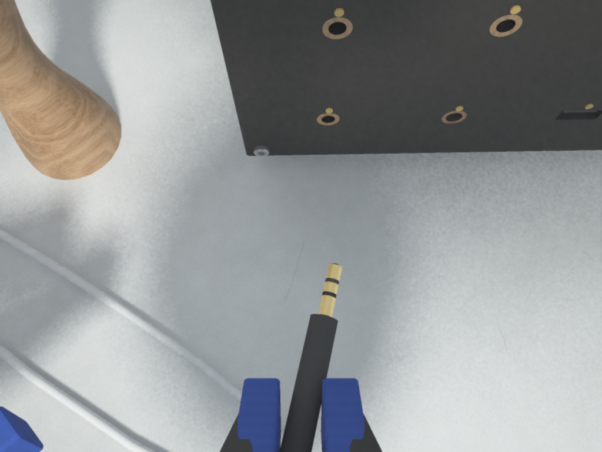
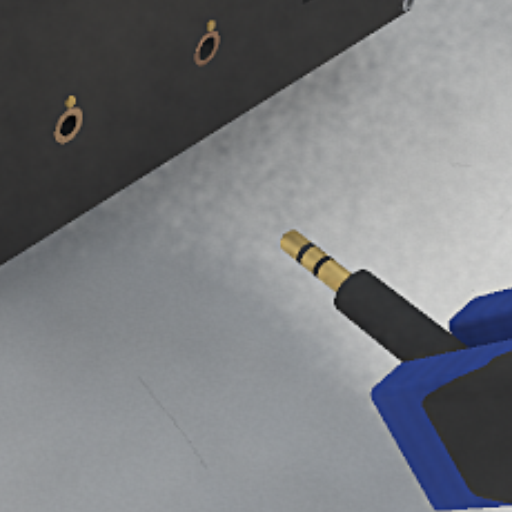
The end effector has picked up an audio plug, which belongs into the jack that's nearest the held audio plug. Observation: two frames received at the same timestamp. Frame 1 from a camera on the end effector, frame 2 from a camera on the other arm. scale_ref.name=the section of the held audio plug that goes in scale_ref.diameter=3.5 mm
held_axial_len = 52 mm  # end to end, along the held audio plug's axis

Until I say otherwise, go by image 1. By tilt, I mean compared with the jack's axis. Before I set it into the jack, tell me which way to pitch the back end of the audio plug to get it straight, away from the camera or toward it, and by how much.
Away from the camera by 5.5°
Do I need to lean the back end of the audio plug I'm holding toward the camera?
No.
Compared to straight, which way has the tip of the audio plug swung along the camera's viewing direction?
Away from the camera
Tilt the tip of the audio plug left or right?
Left
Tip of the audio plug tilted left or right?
Right
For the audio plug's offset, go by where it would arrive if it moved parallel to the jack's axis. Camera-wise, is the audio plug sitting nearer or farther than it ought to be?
nearer
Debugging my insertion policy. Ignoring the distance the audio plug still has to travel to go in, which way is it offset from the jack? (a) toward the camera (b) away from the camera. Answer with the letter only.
a
